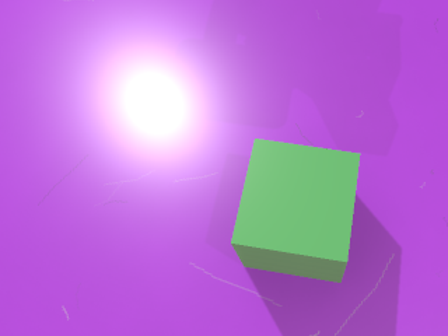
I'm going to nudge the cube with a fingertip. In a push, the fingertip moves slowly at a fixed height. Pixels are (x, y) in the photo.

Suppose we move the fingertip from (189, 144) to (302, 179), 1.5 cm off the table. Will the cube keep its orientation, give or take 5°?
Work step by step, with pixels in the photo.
In the photo, it goes mostly right.
The center of mass is at (299, 213).
The push's line passes above the center of mass.
Pushing right, above the center of mass, turns it clockwise.
Answer: No
